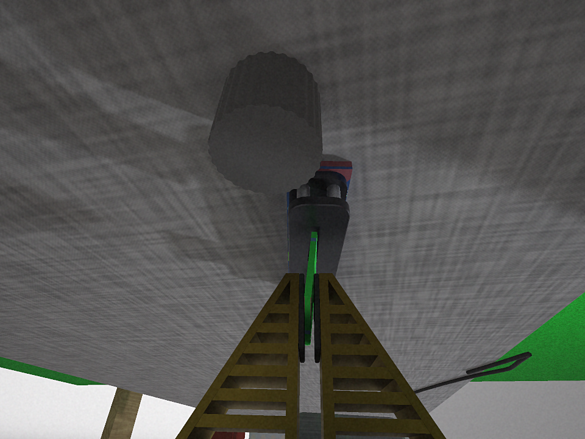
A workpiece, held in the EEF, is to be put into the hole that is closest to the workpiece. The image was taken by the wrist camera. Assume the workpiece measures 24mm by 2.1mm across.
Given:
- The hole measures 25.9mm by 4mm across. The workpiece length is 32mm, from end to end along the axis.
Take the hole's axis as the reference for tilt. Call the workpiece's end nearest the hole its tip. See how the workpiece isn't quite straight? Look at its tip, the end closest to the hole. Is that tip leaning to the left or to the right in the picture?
Right

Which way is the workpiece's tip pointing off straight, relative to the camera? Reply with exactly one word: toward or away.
away

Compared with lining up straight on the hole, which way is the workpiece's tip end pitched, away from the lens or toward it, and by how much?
Away from the lens, 18°
